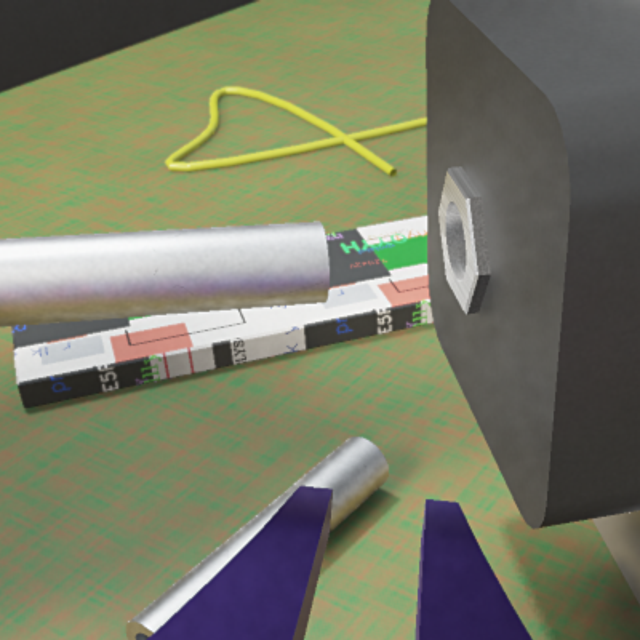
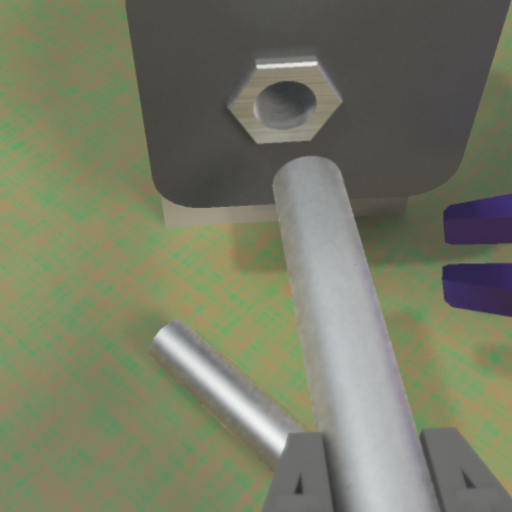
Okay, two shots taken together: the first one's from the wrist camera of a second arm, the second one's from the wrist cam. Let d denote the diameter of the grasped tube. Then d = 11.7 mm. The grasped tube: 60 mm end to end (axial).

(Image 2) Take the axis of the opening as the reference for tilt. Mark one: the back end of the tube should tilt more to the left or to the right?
left
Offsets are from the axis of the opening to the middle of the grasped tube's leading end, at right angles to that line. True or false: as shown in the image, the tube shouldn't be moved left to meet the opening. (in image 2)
False
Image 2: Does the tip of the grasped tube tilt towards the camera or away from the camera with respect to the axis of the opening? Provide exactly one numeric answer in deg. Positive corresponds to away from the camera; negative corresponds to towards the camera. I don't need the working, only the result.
3.9
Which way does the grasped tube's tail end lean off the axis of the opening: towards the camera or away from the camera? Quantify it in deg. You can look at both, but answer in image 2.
Towards, 3.9°
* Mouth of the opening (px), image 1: (455, 241)
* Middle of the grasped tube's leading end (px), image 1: (322, 262)
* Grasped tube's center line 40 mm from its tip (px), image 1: (29, 281)
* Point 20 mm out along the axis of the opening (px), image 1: (323, 257)
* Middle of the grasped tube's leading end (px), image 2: (307, 182)
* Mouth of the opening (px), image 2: (285, 106)
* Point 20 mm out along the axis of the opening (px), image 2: (297, 181)
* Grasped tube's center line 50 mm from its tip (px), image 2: (374, 466)
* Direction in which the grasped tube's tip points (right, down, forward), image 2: [-0.06, -0.69, 0.72]
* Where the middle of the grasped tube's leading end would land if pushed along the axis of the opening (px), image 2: (293, 105)
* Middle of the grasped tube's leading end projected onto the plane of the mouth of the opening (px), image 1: (458, 246)
